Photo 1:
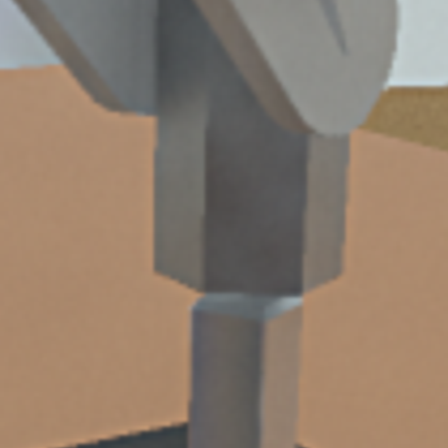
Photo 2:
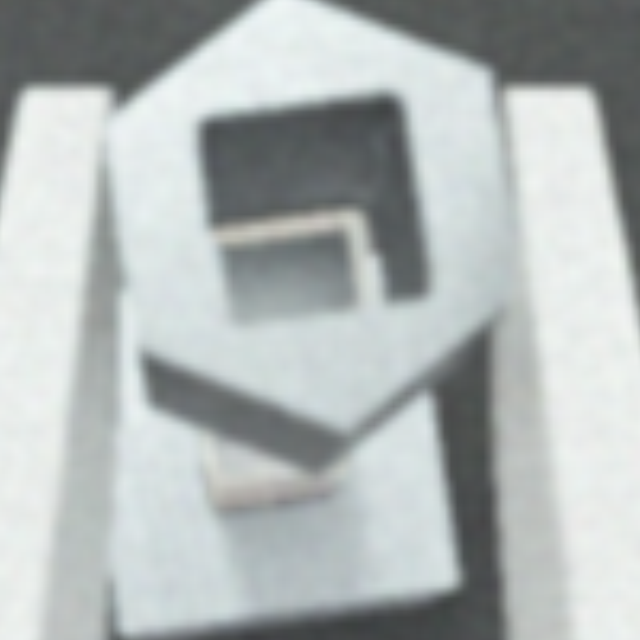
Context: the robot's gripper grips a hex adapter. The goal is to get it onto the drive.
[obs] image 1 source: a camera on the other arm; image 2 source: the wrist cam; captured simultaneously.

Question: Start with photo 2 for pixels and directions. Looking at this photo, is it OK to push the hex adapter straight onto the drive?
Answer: Yes. It's lined up and straight, so guide it straight on.
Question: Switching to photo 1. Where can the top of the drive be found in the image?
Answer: (247,295)
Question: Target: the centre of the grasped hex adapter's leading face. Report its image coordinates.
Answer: (248,273)
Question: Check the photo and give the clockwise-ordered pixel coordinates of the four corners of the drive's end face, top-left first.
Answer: (198,298), (232,282), (296,292), (263,309)
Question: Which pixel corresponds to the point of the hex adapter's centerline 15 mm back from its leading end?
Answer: (252,137)
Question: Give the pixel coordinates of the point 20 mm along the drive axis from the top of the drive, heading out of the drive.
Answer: (253,113)
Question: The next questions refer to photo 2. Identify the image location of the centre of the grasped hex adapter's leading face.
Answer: (292,294)
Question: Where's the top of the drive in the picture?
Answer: (292,300)
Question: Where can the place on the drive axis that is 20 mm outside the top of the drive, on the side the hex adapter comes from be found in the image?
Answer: (302,252)
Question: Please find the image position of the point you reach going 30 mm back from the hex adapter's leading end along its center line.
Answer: (310,218)
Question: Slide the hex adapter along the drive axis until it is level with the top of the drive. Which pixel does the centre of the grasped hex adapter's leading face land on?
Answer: (291,299)
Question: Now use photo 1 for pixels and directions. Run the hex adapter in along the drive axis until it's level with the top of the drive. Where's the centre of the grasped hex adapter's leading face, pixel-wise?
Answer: (247,295)
